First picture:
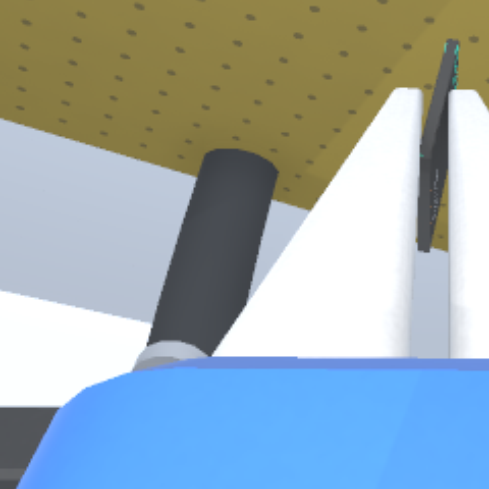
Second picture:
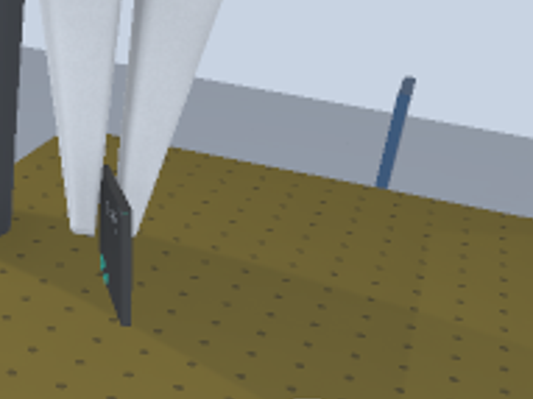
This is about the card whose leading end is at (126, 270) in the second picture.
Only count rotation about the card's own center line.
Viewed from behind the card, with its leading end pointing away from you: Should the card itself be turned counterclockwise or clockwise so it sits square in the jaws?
counterclockwise

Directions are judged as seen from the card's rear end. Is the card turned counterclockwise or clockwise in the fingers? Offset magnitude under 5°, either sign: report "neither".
clockwise
